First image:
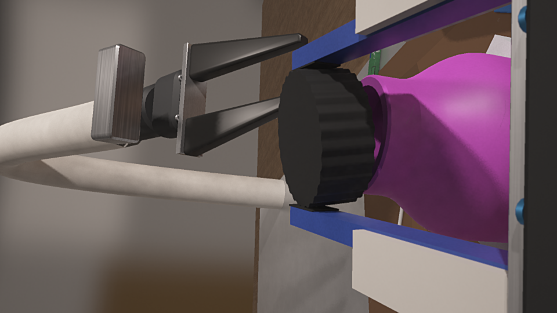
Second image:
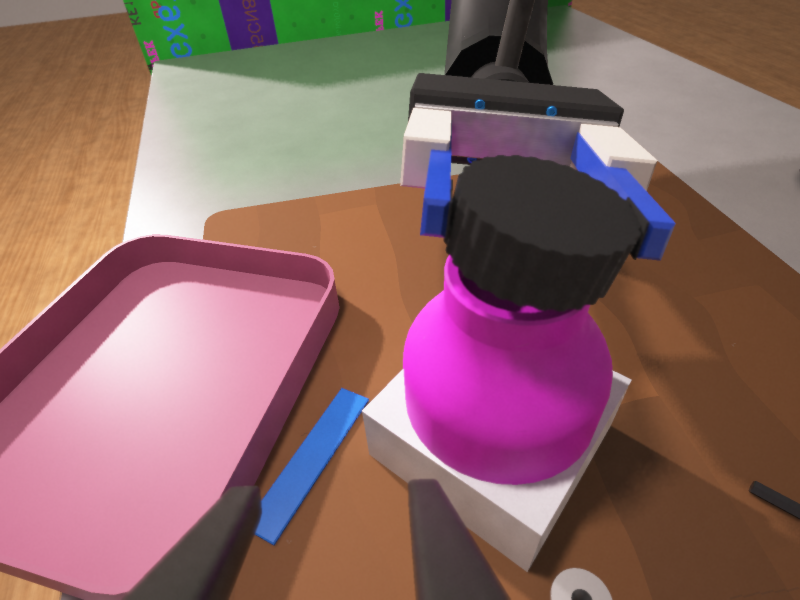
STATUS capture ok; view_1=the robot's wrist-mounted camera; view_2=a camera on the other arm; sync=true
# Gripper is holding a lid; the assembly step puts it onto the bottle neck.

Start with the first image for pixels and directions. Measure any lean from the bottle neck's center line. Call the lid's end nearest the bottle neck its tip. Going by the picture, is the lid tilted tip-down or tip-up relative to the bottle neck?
tip-up

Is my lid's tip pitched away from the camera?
Yes.

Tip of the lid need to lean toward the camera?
Yes

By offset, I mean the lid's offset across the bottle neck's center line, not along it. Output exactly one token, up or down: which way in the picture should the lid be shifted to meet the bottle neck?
up
